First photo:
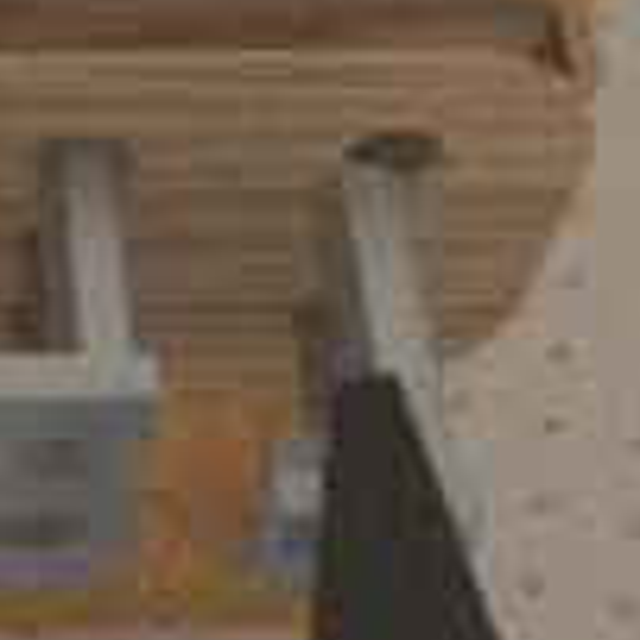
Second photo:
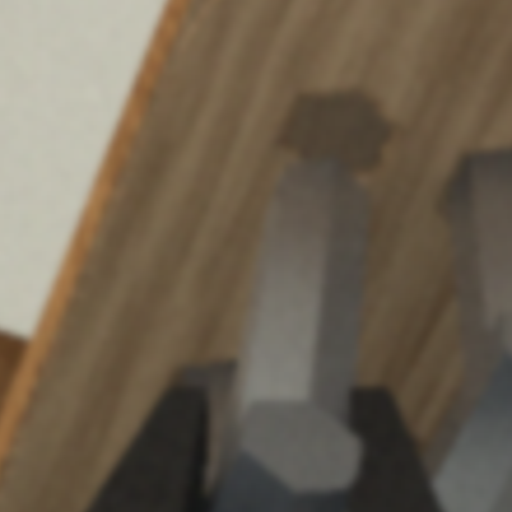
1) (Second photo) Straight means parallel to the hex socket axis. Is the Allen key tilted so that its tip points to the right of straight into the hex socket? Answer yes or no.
yes

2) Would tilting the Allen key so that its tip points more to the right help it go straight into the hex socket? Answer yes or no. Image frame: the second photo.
no

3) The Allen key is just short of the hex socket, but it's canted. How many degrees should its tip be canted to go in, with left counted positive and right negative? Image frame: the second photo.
+3°

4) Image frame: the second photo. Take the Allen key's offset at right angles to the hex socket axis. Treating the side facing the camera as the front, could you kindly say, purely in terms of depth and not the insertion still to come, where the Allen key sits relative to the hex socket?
Behind it

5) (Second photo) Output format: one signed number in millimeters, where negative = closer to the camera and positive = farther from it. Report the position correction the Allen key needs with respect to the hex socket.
-4.1

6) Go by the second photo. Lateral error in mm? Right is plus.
-1.6 mm

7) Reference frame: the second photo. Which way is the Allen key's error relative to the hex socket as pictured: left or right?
Left

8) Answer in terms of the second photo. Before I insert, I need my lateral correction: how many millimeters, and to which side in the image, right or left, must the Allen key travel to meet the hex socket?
1.6 mm, right
